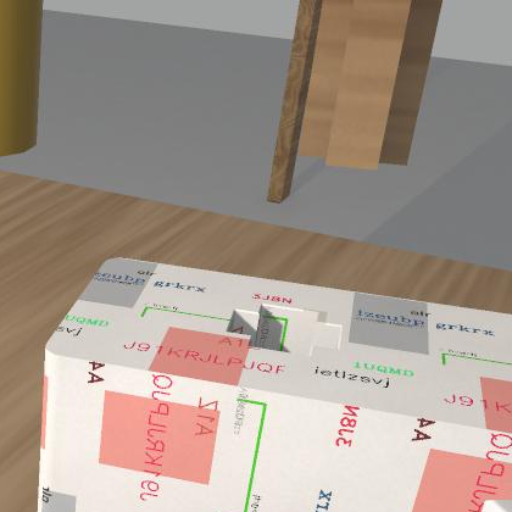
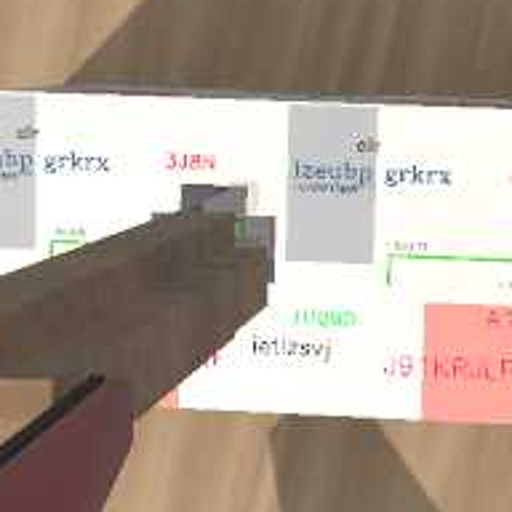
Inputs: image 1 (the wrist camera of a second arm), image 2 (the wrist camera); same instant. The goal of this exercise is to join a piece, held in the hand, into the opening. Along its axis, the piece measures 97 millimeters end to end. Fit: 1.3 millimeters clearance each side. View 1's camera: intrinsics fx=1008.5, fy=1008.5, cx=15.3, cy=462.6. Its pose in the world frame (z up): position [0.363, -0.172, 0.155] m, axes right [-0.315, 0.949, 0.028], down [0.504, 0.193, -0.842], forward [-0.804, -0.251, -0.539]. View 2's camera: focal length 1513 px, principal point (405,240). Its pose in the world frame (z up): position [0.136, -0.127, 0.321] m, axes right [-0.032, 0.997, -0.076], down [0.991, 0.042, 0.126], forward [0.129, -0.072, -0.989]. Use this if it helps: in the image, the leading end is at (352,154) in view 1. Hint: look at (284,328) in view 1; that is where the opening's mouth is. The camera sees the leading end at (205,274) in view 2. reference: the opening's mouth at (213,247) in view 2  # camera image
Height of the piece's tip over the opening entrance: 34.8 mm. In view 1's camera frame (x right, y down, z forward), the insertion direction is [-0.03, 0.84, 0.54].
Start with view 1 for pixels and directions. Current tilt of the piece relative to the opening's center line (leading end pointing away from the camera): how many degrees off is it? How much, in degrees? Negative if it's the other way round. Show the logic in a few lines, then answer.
If it were straight, the piece would be seen about 76° from end-on
It's seen about 77° from end-on
Its rear end leans 77 - 76 = 1° away from the camera, so its leading end points toward the camera
=> -1
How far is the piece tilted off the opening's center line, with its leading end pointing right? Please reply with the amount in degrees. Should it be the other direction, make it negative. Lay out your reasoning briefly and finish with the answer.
Leading end at (352,154)
20 mm back along its center line: (374,34)
If it were straight, that would be at (376,35)
The difference has a component of 2.1 px left
At about 6.17 px/mm, that's 2.1 / 6.17 = 0.3 mm
Its rear end leans asin(0.3 / 20) = 1° that way, so its leading end points right
=> 1
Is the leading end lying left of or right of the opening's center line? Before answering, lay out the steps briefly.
Leading end at (352,154), opening at (284,328)
Gap along the axis ≈ 34.8 mm
Pushed straight in, it lands at (315,331)
Its miss has a component of 31.0 px right
Scale that way ≈ 5.2 px/mm
Offset = 31.0 / 5.2 = 6.0 mm
=> Right
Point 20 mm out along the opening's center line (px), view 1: (303,231)
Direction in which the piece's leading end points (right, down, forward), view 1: [-0.02, 0.85, 0.52]
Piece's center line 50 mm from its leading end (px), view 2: (106,332)
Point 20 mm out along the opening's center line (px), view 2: (187,263)
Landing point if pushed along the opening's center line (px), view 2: (248,243)
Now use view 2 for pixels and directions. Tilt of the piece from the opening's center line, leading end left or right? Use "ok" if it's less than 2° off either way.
ok
